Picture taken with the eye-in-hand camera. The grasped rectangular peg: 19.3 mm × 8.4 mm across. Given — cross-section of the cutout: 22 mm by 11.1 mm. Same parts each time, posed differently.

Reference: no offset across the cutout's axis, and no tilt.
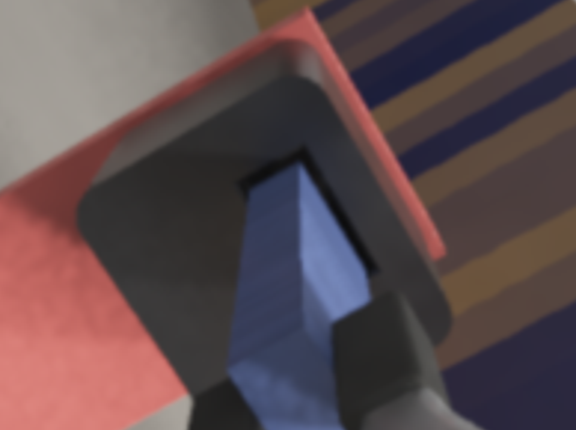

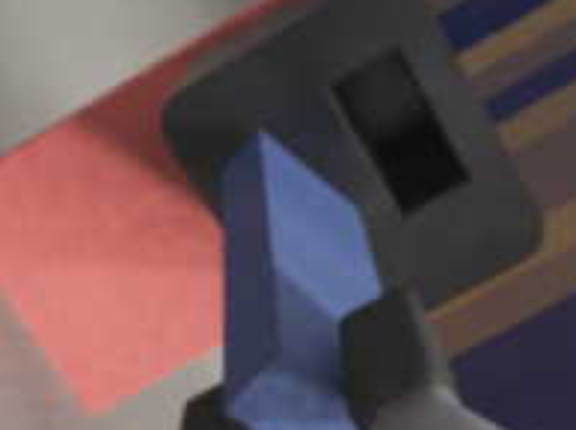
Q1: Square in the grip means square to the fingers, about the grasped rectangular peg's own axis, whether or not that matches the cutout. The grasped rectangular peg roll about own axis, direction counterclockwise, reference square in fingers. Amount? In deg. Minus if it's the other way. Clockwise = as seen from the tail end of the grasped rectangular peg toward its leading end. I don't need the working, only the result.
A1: 18
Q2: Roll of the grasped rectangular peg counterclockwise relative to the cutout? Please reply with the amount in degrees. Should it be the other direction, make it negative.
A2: 18
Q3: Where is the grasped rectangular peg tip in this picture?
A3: (290, 190)
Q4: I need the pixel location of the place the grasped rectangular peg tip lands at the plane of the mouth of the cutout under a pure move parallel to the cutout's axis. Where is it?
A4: (290, 187)
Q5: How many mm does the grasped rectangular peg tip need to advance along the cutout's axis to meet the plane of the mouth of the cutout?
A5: Can't tell exactly when looking along the axis: about 0 to 15 mm. A look from the side would help.

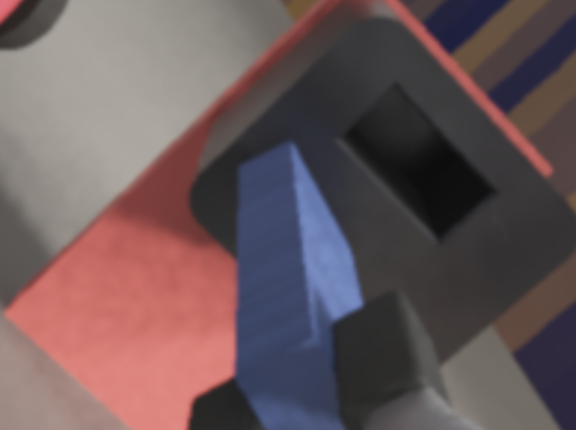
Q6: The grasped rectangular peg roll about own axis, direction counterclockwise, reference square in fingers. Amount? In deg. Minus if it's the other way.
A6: -3
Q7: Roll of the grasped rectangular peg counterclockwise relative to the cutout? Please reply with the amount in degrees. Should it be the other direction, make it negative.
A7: -16
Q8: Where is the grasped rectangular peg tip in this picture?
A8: (295, 208)
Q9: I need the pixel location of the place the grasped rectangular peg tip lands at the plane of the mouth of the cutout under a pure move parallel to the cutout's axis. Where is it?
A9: (295, 202)
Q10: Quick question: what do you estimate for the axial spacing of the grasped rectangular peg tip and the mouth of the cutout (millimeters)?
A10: 3.3

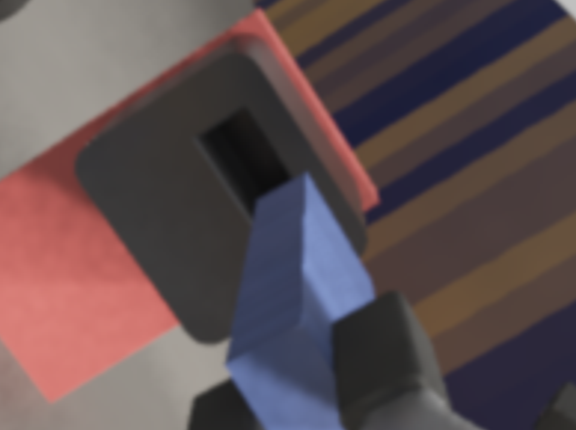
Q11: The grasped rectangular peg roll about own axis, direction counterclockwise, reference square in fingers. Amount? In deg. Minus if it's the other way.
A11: 0
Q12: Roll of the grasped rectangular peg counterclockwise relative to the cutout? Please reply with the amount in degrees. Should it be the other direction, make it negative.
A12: -2
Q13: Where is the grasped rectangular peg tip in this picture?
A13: (314, 240)
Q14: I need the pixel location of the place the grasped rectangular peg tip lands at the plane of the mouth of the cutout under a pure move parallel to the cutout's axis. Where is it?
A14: (314, 165)
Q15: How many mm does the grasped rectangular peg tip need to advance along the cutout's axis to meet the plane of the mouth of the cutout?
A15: Can't tell exactly when looking along the axis: about 49 to 72 mm. A look from the side would help.

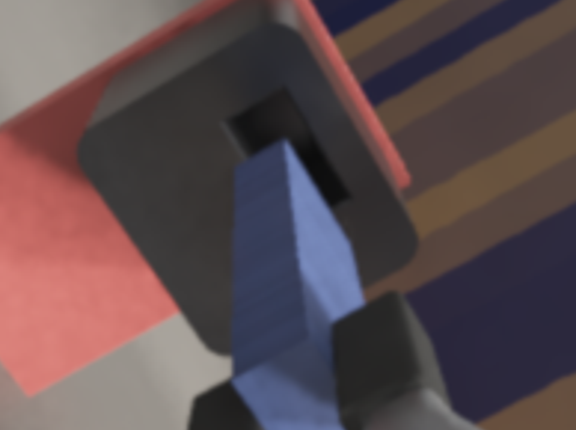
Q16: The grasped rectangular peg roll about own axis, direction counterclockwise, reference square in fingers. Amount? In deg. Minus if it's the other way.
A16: 0
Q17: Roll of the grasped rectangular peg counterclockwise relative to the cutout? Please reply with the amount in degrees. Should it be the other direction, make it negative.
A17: 0
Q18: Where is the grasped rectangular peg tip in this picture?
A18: (293, 206)
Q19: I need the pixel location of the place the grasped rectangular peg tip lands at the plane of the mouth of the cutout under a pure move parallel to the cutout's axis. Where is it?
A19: (288, 162)
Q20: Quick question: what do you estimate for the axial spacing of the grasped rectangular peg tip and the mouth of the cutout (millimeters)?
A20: 21.7

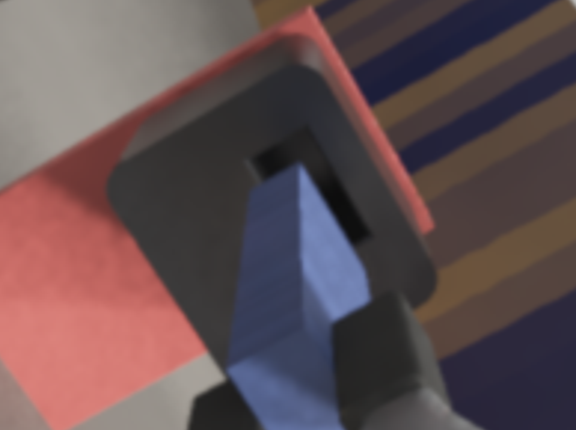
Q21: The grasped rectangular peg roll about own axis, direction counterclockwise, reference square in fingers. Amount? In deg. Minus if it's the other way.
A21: 0
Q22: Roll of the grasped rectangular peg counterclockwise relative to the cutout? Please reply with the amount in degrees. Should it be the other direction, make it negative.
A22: 0
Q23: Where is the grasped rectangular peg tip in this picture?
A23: (307, 230)
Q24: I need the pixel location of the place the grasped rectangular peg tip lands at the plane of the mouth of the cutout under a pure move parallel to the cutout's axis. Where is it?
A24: (305, 187)
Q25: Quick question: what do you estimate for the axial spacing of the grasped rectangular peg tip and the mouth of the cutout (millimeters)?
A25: 24.8

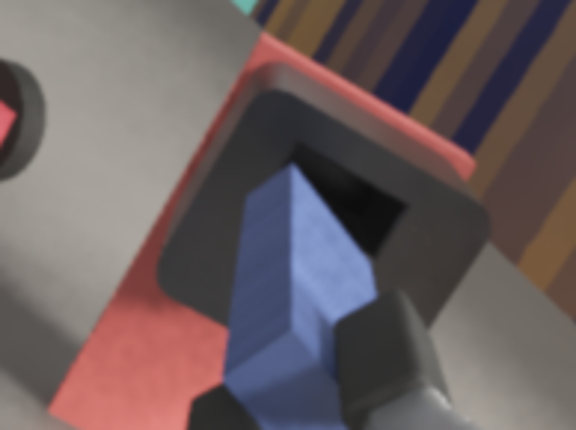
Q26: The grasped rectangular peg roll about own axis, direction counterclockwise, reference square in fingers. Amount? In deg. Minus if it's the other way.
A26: 6
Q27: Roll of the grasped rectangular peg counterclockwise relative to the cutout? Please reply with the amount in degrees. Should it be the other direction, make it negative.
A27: -23
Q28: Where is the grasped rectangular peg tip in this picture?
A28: (308, 230)
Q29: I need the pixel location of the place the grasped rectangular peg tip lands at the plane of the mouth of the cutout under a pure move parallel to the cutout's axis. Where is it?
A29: (303, 185)
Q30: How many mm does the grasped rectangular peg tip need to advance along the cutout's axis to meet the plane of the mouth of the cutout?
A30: Can't tell exactly when looking along the axis: about 24 to 45 mm. A look from the side would help.

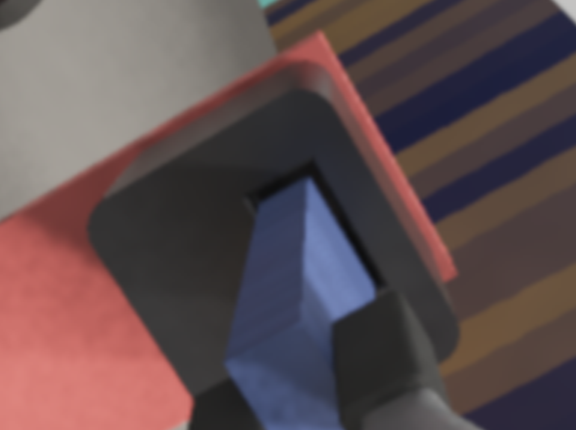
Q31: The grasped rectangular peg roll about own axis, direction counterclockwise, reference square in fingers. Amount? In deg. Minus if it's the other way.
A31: 0
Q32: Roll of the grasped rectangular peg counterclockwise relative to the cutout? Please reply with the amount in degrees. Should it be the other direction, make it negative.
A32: 0
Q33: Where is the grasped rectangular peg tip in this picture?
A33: (316, 244)
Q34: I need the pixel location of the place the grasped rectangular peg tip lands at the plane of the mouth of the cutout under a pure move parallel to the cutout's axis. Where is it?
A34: (316, 241)
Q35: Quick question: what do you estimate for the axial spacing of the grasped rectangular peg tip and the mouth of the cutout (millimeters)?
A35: 2.2
